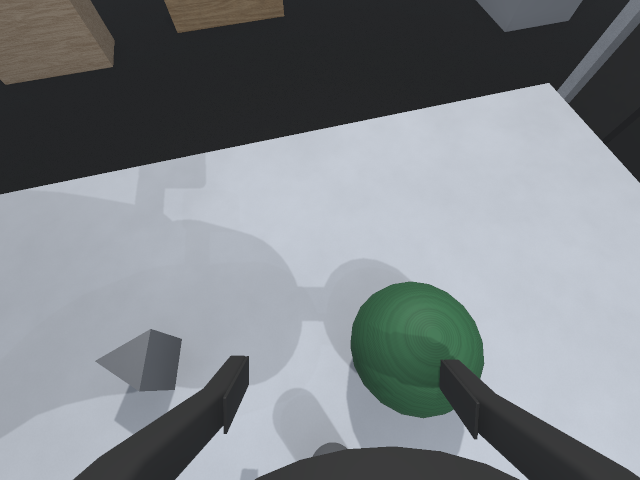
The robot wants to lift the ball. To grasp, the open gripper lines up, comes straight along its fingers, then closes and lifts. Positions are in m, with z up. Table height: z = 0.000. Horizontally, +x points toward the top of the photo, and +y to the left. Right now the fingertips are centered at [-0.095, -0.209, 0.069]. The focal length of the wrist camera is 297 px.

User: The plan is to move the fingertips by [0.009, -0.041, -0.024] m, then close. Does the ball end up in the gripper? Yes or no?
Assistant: Yes

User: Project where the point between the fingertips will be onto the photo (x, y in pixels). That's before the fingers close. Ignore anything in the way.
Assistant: [417, 355]

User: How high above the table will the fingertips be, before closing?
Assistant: 0.045 m

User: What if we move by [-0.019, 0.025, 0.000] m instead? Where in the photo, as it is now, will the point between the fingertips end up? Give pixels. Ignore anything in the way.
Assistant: [285, 422]

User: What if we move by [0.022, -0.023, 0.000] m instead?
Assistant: [391, 322]
